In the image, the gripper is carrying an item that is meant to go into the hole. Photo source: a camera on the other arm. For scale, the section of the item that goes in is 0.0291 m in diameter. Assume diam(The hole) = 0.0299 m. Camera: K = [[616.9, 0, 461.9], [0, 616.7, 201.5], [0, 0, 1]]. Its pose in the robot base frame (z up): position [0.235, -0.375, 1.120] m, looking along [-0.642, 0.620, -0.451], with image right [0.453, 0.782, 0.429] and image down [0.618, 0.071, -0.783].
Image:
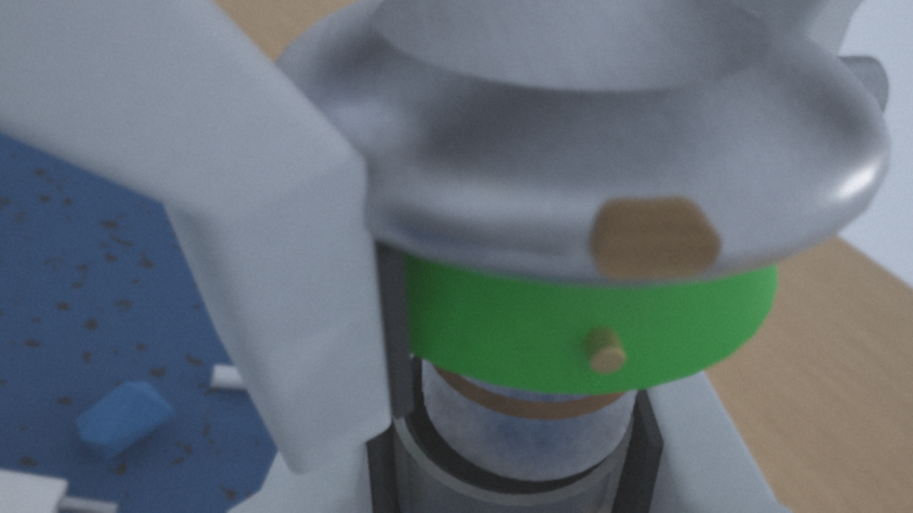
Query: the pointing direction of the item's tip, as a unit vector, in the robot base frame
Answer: [0.15, 0.39, -0.91]
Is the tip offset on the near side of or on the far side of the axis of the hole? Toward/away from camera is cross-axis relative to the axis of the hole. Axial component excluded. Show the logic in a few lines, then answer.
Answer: Tip at (525, 390), hole at (511, 390)
Gap along the axis ≈ 1.2 mm
Pushed straight in, it lands at (524, 396)
Its miss has a component of 4.4 px to the near side
Scale that way ≈ 5.59 px/mm
Offset = 4.4 / 5.59 = 0.8 mm
Answer: Near side
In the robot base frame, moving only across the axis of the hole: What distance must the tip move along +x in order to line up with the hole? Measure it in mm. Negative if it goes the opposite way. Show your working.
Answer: Move right ≈ -2.1 mm, along [0.58, 0.71, 0.40]
Move to the far side ≈ 0.8 mm, along [-0.80, 0.59, 0.12]
x: -2.1 × 0.58 + 0.8 × -0.8 = -1.9 mm
Answer: -1.9
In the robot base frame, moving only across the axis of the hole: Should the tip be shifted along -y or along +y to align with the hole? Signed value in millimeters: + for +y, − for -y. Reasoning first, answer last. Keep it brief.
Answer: Move right ≈ -2.1 mm, along [0.58, 0.71, 0.40]
Move to the far side ≈ 0.8 mm, along [-0.80, 0.59, 0.12]
y: -2.1 × 0.71 + 0.8 × 0.59 = -1.0 mm
Answer: -1.0
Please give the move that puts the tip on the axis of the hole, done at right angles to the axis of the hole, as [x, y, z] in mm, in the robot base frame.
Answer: [-1.8, -1.0, -0.7]
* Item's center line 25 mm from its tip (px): (540, 252)
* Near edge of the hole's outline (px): (500, 485)
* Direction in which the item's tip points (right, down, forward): [-0.01, 0.83, 0.55]
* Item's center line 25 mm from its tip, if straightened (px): (540, 252)
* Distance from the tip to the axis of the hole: 2.2 mm
